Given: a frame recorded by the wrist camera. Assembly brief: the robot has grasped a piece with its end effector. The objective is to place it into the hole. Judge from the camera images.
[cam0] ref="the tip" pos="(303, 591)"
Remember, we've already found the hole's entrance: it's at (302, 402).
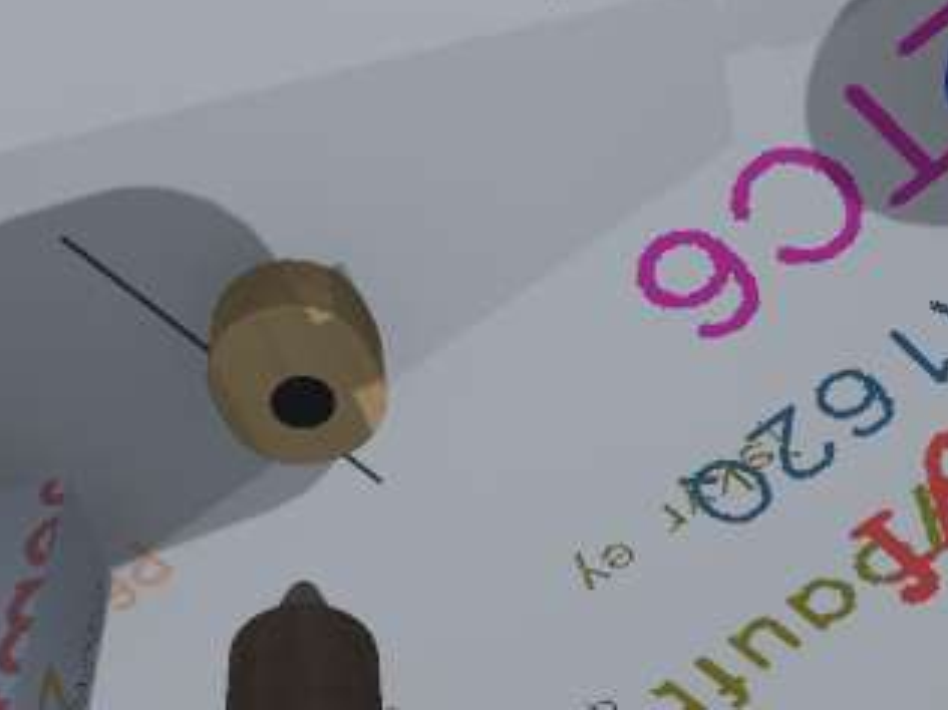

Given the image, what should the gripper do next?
It's lined up and straight, so push it straight in.
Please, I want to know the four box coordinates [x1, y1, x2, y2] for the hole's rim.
[269, 375, 336, 429]
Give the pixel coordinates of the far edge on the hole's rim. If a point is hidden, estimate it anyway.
(303, 429)
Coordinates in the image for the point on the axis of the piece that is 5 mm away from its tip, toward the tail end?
(303, 638)
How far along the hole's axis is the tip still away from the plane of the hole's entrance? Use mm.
25.6 mm
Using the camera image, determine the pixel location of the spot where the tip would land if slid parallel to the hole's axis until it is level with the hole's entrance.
(302, 402)
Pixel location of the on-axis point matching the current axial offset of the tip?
(303, 591)
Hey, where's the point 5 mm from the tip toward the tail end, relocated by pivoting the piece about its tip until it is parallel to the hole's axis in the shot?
(303, 638)
